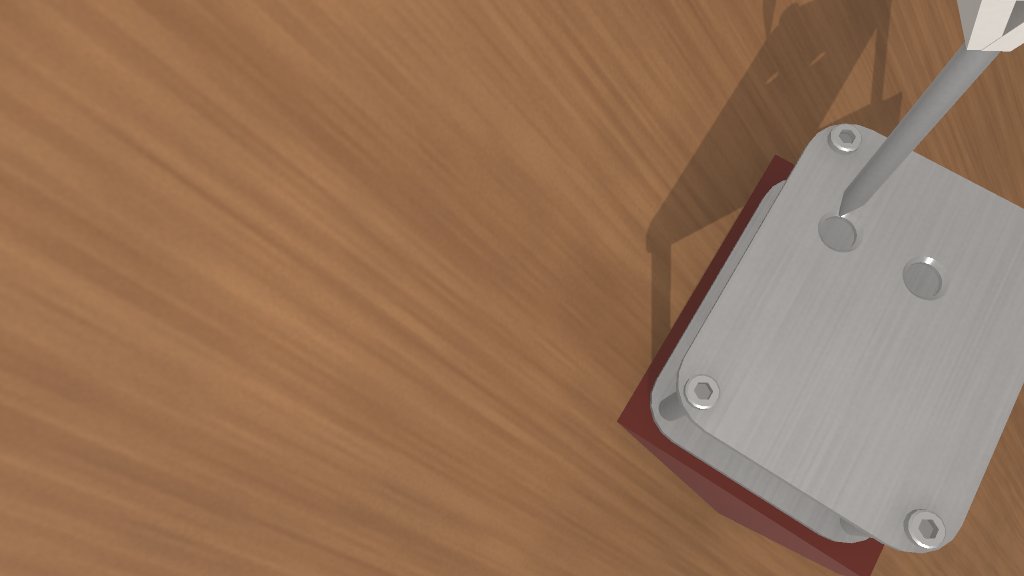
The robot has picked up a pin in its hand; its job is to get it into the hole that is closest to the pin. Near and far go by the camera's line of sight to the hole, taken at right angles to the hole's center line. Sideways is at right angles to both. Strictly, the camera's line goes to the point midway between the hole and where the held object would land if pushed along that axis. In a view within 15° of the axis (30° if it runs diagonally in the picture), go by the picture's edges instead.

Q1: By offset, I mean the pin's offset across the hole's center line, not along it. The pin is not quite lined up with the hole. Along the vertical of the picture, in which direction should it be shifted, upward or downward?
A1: Downward

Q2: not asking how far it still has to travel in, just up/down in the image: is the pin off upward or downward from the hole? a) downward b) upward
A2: b

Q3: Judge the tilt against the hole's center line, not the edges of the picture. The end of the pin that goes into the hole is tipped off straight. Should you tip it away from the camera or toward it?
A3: away

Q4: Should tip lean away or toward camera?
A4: away

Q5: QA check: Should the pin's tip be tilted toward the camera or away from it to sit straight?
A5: The tip should be tilted 5° away from the camera.

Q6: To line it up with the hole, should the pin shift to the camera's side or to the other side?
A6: the other side

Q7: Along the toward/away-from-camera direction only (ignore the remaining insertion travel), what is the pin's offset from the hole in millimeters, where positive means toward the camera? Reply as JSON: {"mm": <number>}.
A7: {"mm": 1}

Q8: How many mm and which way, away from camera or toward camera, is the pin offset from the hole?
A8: 1 mm toward the camera.

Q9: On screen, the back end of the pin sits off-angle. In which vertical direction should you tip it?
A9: Down

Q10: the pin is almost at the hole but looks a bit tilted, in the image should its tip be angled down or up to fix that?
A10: its tip should be angled up.

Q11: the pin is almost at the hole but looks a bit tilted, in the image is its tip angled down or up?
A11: its tip is angled down.
